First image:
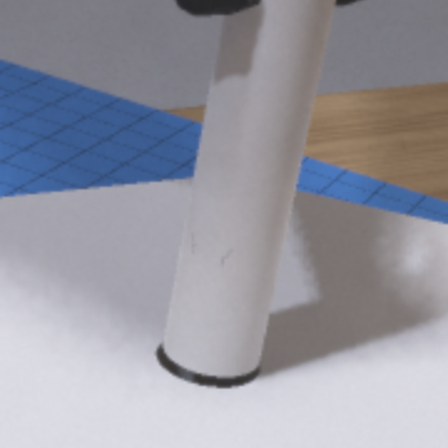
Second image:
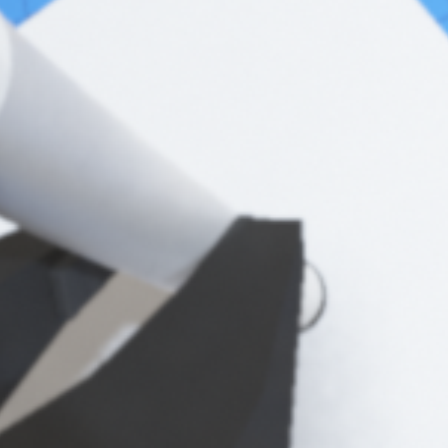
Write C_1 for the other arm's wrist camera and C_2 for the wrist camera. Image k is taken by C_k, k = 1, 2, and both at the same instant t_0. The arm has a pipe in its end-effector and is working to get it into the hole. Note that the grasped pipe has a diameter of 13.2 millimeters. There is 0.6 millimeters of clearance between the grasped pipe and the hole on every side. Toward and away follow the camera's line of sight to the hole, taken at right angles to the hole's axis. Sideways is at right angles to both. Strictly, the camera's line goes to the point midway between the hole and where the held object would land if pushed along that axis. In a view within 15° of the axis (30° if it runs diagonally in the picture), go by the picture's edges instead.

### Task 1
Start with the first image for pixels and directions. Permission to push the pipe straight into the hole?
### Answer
Yes. It's lined up and straight, so push it straight in.
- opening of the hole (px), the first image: [208, 360]
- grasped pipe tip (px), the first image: [211, 352]
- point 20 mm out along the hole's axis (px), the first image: [234, 227]
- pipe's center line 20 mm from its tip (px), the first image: [237, 217]
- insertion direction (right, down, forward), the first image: [-0.18, 0.89, 0.42]
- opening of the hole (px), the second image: [285, 296]
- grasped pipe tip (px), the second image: [283, 293]
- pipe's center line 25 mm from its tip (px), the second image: [242, 271]
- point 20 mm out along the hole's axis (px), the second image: [254, 279]
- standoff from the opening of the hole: 1.5 mm
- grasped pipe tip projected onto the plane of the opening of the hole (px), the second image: [285, 294]
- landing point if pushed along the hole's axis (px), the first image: [209, 361]
